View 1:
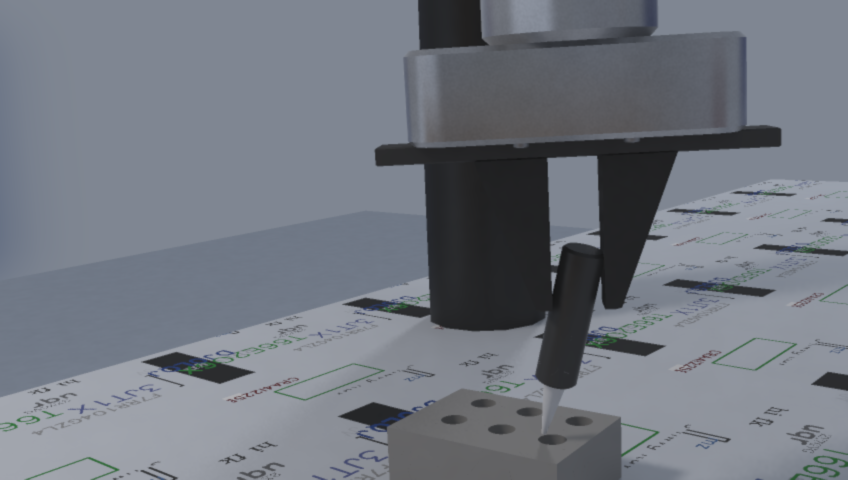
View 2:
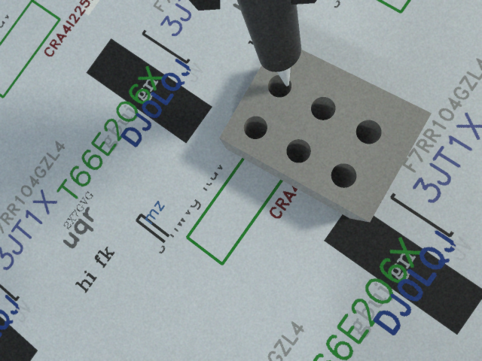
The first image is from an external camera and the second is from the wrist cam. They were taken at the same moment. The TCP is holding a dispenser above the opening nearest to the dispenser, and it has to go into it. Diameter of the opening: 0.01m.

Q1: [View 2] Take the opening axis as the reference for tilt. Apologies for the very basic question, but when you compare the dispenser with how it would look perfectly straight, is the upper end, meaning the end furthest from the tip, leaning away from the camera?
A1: Yes

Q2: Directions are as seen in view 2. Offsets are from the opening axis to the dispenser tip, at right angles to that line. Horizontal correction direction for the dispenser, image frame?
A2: left

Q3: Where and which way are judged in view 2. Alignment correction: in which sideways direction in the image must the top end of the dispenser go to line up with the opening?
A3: Right

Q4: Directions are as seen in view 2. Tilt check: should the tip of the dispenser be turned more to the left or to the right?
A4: left
